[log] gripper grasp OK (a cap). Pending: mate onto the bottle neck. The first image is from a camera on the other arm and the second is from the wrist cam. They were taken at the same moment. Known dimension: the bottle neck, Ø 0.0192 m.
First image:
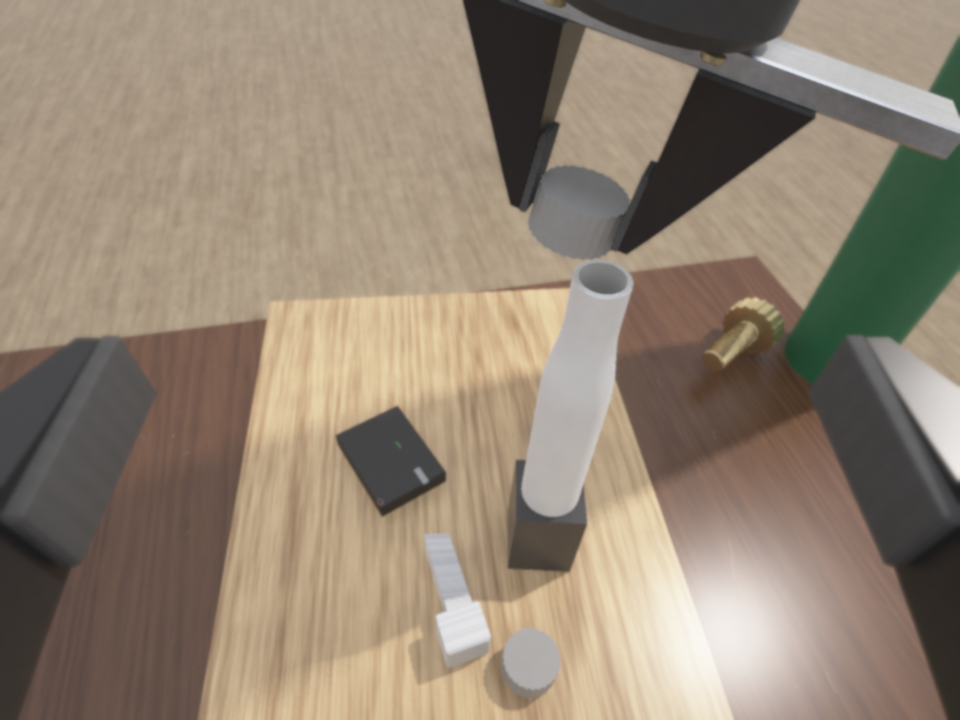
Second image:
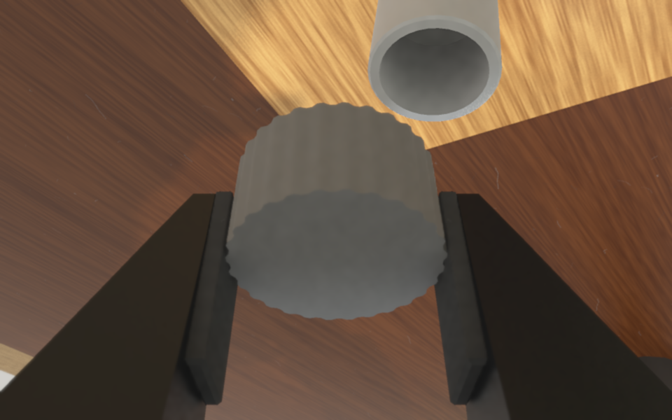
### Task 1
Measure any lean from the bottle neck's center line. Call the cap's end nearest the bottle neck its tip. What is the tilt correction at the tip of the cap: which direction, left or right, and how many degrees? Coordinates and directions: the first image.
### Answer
Right, 8°
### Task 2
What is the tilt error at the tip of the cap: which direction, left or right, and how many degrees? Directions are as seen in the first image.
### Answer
Left, 8°
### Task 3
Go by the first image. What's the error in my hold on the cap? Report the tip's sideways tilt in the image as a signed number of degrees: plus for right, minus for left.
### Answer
-8°
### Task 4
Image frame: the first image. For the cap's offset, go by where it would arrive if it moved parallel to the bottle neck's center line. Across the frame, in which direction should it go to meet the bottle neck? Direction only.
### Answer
right
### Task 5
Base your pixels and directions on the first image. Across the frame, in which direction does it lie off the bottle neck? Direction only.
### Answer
left
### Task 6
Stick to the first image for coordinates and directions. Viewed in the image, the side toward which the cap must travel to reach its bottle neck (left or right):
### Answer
Right
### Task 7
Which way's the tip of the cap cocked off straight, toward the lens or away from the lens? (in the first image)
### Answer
Toward
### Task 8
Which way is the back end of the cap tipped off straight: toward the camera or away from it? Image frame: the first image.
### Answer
The back end is tipped away from the camera.
